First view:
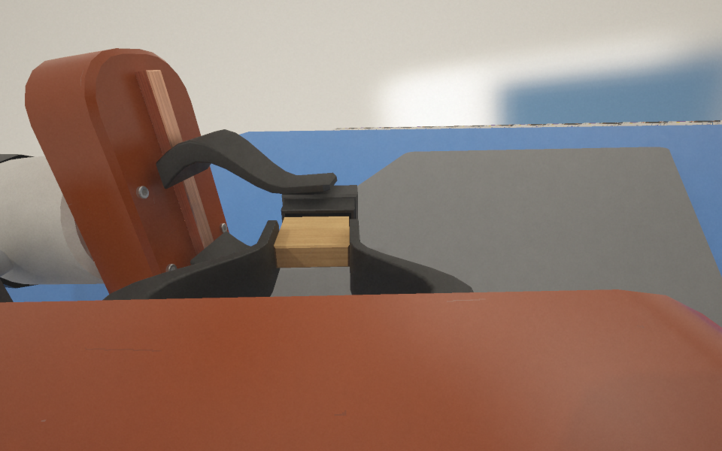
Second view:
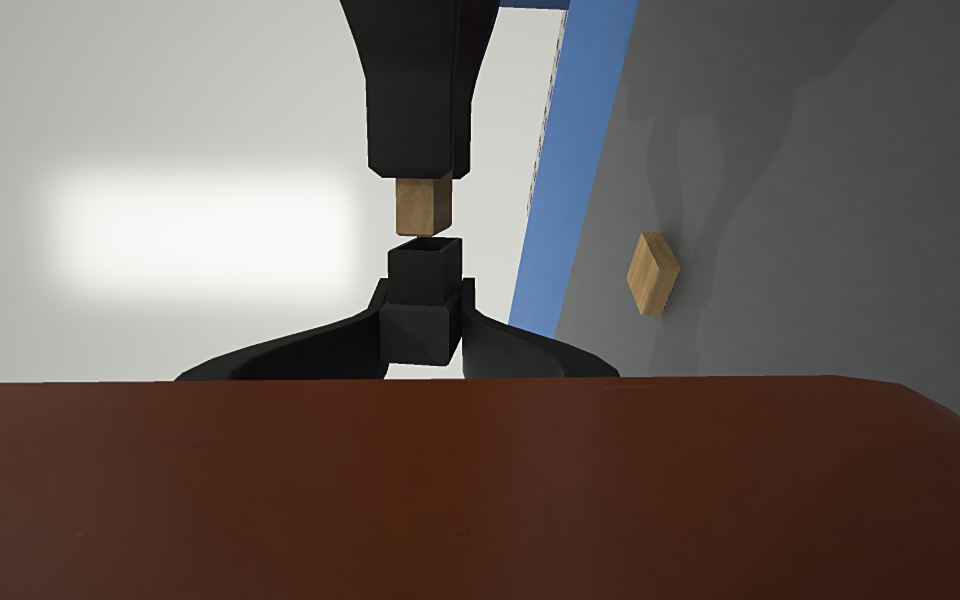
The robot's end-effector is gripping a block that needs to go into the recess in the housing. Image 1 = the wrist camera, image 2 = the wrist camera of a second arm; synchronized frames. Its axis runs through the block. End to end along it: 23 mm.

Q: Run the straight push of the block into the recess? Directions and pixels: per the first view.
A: Yes. It's lined up and straight, so guide it straight in.

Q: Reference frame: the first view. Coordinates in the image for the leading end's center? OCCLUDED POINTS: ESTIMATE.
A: (317, 226)

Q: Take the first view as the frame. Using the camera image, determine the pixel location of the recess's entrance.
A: (318, 224)

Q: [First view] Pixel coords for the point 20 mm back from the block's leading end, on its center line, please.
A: (313, 252)

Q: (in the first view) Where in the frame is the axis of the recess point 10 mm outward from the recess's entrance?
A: (316, 236)

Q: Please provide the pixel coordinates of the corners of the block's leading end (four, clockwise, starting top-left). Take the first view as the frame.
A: (286, 218), (347, 217), (347, 233), (288, 234)

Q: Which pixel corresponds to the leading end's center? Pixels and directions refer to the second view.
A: (426, 231)

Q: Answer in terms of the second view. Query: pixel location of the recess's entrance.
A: (429, 243)

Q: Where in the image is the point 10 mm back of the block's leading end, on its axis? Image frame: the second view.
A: (426, 186)

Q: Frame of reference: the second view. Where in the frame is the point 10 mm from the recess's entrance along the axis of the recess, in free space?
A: (429, 199)

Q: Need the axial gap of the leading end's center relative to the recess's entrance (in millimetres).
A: 2.7 mm

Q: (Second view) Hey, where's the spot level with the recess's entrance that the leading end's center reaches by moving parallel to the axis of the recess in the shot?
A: (426, 243)

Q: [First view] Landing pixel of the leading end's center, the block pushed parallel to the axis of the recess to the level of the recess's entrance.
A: (317, 223)
